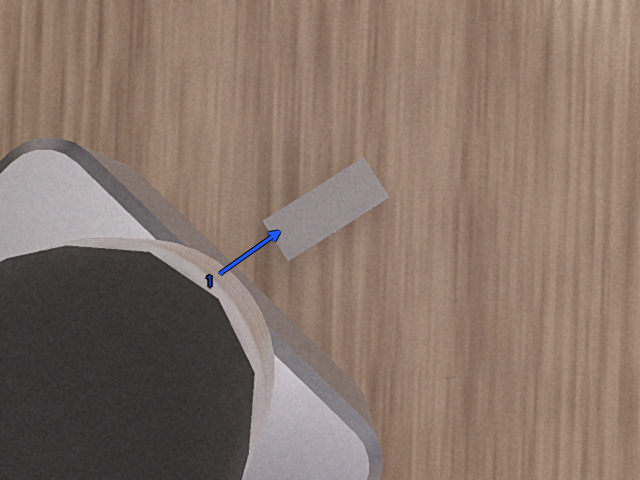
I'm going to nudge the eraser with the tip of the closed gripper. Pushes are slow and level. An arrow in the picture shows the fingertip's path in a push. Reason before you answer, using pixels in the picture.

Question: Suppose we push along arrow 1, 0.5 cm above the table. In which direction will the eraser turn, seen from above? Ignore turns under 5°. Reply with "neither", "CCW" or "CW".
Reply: Center of mass: (325, 209)
Path: (220, 273) to (278, 232)
Looking along the push, its line passes 0.4 cm left of the center of mass.
That leaves almost no lever to turn it.
Answer: neither
